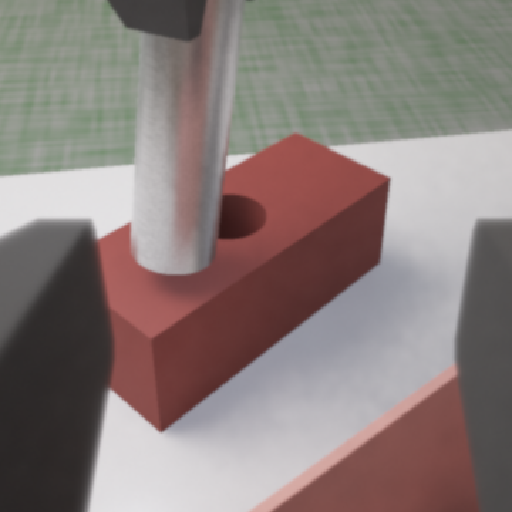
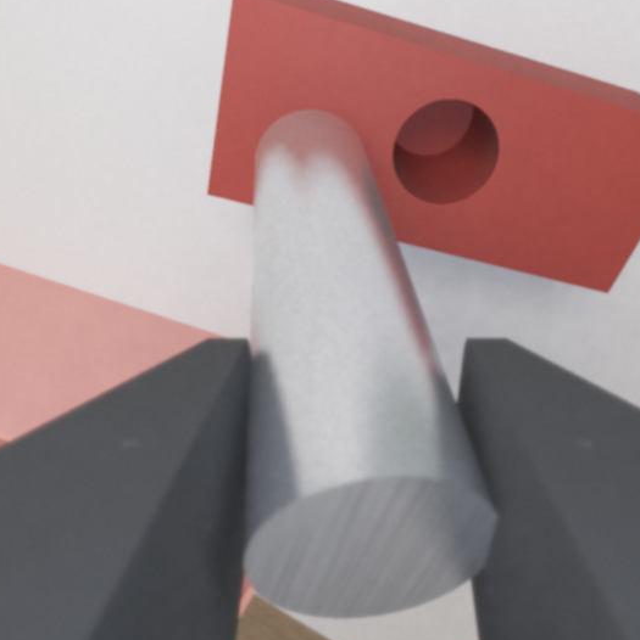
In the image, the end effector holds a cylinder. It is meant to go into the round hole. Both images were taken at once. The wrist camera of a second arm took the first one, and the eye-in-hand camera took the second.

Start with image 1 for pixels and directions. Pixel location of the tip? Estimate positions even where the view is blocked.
(173, 249)

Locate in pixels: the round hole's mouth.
(228, 216)

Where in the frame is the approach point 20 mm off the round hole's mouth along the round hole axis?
(227, 166)

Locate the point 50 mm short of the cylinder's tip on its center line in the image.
(186, 98)

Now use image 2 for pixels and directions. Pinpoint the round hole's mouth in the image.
(445, 154)

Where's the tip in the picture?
(311, 165)

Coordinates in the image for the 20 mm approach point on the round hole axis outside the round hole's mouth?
(457, 184)

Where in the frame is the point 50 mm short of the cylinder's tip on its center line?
(330, 285)

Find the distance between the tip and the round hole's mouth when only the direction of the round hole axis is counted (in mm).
8.4 mm

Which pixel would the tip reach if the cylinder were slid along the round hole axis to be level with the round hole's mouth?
(313, 154)

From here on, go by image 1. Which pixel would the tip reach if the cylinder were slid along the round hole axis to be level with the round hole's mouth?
(175, 270)

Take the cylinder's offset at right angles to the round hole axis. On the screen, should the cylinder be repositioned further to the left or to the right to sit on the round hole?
It should be repositioned further to the right.

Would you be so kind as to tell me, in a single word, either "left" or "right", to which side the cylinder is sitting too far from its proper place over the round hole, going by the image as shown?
left

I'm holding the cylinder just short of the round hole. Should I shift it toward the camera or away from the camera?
I should shift it away from the camera.

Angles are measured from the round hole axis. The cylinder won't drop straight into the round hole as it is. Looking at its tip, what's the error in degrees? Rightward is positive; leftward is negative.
-7.1°

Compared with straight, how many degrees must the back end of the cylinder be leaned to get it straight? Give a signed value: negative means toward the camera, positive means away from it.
-4.0°

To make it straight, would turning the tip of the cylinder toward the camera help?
No

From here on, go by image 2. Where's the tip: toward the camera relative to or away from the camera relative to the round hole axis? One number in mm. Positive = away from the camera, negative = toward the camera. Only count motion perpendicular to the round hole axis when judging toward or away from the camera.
-4.0

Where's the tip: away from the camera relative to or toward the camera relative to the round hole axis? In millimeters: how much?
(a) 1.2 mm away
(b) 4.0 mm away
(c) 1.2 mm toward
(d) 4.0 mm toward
d
